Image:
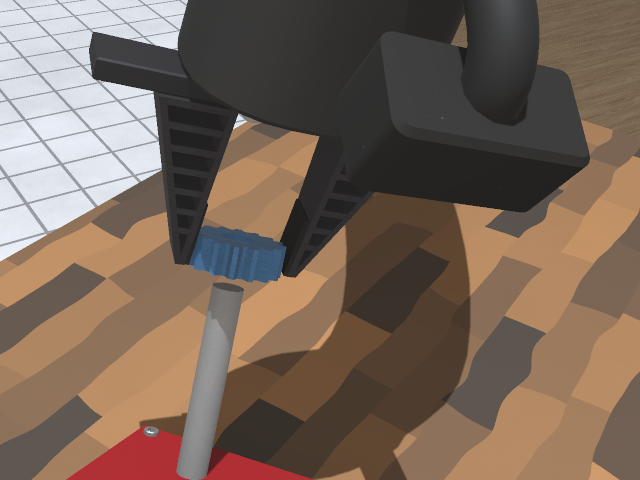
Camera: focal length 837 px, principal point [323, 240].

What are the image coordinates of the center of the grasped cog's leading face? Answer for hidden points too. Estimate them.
[232, 268]
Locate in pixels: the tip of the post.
[228, 287]
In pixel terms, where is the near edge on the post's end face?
[227, 290]
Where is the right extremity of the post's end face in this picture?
[244, 289]
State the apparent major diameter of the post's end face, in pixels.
32
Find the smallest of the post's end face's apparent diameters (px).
8
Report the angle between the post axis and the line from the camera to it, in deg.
76.2
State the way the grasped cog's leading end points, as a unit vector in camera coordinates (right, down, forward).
[-0.21, 0.96, 0.16]
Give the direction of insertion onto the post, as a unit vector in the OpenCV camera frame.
[-0.21, 0.96, 0.16]
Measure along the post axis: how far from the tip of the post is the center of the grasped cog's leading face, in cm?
0.60 cm
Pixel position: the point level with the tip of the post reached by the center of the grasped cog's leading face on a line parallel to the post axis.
[228, 287]
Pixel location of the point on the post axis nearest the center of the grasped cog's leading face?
[232, 268]
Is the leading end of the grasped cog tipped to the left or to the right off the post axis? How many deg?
0.0°
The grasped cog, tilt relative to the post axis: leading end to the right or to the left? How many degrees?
0.0°
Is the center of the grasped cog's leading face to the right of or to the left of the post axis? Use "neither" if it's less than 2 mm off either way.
neither
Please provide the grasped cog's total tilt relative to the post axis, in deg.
0.0
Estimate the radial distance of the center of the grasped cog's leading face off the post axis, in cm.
0.00
